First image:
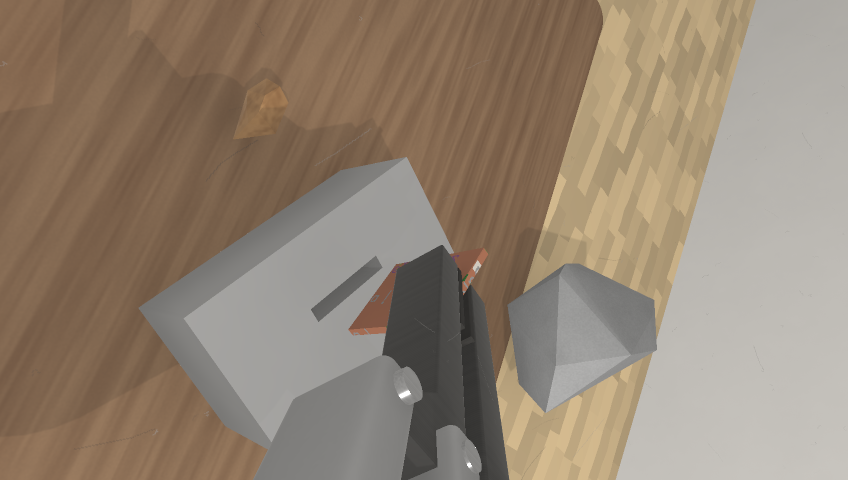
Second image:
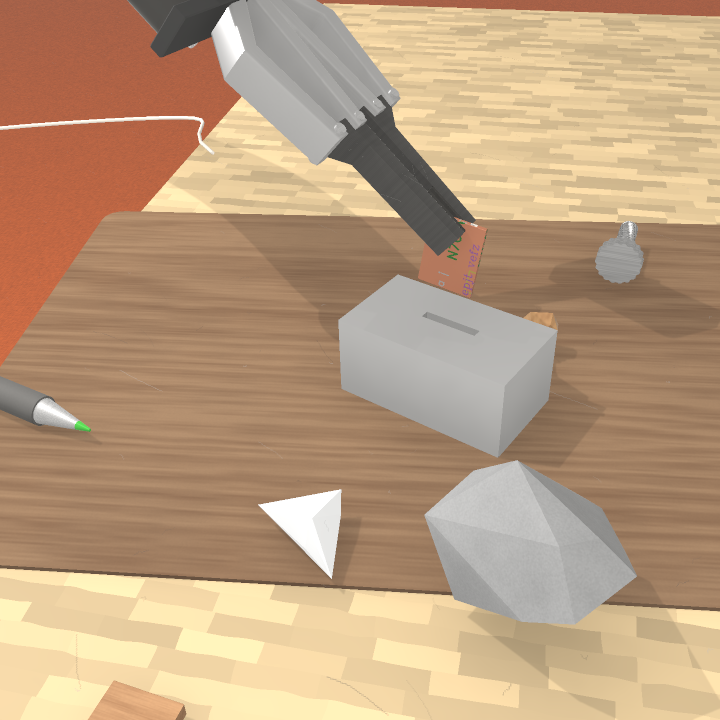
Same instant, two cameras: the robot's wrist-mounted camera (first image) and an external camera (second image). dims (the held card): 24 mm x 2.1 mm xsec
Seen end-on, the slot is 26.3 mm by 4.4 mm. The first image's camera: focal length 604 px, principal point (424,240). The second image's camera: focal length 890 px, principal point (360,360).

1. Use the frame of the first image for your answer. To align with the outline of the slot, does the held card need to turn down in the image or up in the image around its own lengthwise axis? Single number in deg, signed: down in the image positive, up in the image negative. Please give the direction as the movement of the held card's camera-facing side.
-9
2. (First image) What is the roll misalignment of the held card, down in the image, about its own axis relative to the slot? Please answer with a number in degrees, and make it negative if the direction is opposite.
9
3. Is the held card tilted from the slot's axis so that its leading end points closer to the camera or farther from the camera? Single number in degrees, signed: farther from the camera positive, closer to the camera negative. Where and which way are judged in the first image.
-3
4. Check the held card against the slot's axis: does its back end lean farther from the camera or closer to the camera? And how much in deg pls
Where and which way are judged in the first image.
3° farther
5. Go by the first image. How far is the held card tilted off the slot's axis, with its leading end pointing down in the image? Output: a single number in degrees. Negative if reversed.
8
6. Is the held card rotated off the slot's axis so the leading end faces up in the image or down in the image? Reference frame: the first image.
down
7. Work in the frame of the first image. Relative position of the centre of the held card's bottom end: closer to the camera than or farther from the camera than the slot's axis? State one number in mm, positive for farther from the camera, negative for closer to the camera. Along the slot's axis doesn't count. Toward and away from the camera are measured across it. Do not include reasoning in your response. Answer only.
-2.5
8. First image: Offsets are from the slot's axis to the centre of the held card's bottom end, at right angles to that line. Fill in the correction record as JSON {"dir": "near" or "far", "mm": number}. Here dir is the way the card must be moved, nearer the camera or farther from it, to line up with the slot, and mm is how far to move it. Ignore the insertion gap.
{"dir": "far", "mm": 2.5}
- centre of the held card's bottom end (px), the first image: (375,298)
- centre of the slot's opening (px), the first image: (348,287)
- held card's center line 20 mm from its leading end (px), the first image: (427,291)
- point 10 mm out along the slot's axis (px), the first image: (368,288)
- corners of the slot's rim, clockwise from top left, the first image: (310,309), (375,255), (382,267), (318,322)
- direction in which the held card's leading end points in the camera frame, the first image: [-0.69, 0.15, 0.71]
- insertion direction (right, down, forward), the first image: [-0.64, 0.02, 0.76]
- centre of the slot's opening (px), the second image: (450,323)
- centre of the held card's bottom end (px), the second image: (444,287)
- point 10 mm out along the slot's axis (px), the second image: (451,303)
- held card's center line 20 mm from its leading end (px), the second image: (453,246)
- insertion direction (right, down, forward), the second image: [0.02, 0.80, 0.60]
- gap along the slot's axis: 17.0 mm
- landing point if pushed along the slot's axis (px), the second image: (443,321)
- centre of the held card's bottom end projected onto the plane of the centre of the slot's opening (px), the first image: (340,295)
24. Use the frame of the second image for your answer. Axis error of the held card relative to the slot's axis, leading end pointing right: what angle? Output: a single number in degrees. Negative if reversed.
-9
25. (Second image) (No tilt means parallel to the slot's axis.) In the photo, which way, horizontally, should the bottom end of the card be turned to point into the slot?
Right
